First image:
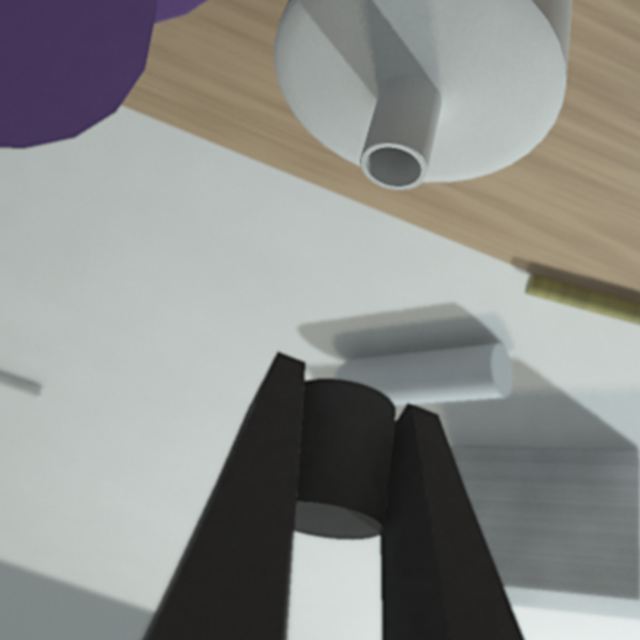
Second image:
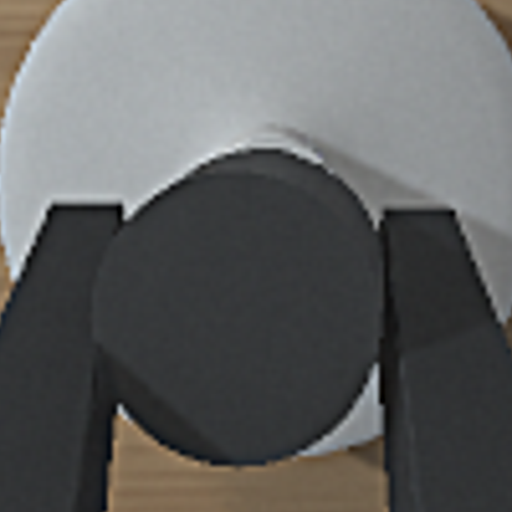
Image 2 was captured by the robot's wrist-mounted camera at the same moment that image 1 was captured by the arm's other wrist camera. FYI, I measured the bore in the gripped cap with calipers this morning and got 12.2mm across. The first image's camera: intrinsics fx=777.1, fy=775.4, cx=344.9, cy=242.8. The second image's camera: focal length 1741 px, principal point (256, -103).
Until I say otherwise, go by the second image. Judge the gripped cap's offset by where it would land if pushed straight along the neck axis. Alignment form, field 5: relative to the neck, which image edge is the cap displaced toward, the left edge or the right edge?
Left edge
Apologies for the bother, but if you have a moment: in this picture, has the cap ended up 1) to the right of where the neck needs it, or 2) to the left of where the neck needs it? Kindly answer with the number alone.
2
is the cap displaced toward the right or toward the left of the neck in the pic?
toward the left
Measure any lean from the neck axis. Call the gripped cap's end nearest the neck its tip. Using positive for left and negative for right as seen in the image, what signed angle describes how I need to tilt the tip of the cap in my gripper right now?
5°
